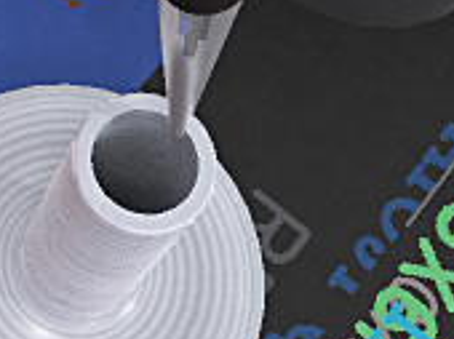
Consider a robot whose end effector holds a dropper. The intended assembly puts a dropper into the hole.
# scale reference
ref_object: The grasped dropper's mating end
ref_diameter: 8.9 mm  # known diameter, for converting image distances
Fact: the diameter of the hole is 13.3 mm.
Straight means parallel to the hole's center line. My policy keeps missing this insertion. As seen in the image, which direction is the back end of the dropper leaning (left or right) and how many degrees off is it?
Left, 10 degrees
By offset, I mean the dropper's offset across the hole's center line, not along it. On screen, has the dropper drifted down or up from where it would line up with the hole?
Up
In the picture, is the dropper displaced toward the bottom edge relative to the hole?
No
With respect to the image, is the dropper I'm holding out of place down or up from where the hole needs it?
up
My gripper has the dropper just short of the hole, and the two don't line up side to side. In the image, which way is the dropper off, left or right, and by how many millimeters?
Right, 4 mm
